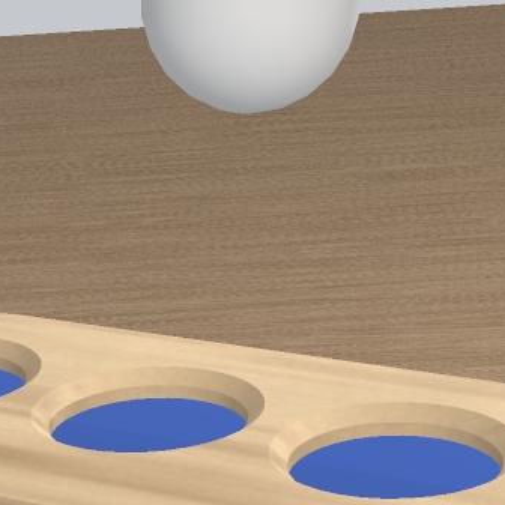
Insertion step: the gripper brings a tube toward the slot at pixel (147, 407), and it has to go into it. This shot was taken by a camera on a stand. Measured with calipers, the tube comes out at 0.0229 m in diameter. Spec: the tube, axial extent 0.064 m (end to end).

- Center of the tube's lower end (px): (234, 108)
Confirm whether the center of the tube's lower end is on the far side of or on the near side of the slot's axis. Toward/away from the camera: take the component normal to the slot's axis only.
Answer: Near side
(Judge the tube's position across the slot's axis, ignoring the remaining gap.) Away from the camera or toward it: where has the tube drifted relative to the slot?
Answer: Toward it
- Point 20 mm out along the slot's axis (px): (137, 242)
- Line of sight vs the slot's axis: 69°
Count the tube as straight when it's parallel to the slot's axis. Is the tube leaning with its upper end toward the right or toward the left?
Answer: Its upper end is leaning toward the right.
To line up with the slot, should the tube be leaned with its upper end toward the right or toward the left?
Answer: Its upper end should be leaned toward the left.
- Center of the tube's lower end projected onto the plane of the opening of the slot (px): (246, 421)
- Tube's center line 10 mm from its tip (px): (248, 12)
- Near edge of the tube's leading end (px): (235, 112)
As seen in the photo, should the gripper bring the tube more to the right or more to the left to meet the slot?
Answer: It should bring it more to the left.
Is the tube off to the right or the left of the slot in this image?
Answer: The right
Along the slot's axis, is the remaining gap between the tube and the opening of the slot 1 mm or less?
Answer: No
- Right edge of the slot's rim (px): (247, 401)
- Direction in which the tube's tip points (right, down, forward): [-0.13, 0.91, 0.40]
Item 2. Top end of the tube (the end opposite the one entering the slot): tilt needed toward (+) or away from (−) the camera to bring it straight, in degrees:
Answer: 2°
